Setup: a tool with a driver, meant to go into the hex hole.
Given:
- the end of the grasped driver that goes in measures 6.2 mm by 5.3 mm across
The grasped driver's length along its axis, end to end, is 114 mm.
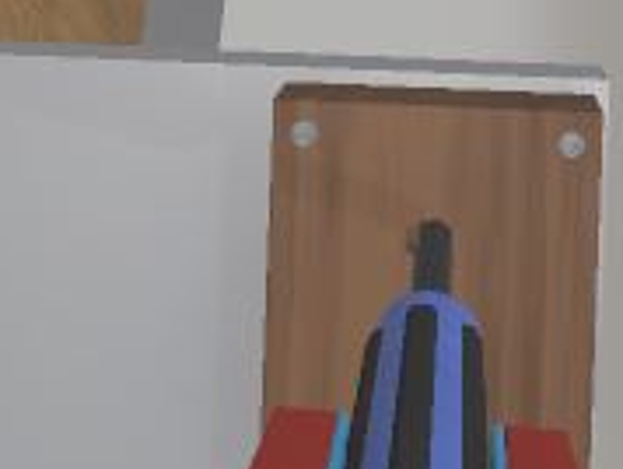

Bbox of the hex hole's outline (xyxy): [407, 225, 441, 262]
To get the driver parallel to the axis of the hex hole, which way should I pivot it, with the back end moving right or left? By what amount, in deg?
Right, 0.1°
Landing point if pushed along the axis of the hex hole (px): [435, 223]
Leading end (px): [434, 235]
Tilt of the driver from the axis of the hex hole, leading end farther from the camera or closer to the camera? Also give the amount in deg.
Closer, 0.9°
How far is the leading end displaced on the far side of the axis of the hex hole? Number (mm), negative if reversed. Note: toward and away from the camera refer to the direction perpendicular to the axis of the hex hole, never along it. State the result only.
-3.6
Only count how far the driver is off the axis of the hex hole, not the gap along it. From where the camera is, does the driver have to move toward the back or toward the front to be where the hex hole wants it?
back
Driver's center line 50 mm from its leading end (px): [426, 350]
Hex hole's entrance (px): [424, 243]
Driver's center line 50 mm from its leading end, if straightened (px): [427, 344]
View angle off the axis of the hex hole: 16.4°
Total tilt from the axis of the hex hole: 0.9°
